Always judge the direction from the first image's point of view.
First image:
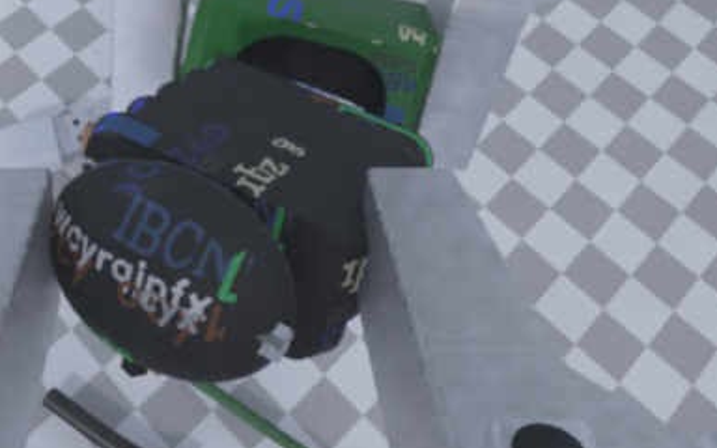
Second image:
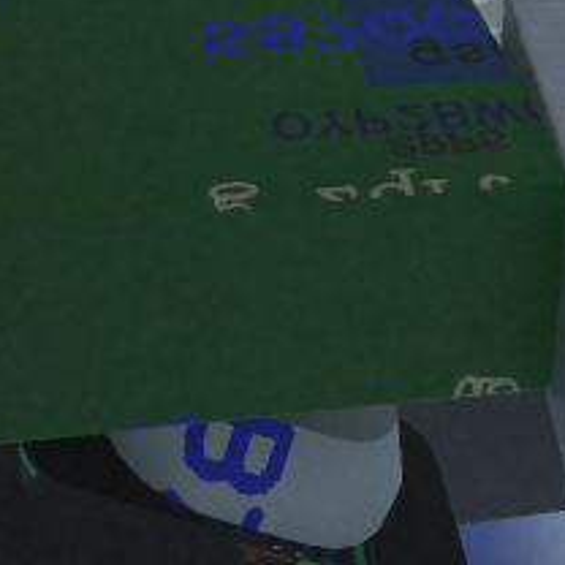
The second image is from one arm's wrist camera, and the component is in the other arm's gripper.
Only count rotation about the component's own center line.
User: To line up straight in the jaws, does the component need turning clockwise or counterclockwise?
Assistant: Counterclockwise

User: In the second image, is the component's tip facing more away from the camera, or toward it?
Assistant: Toward
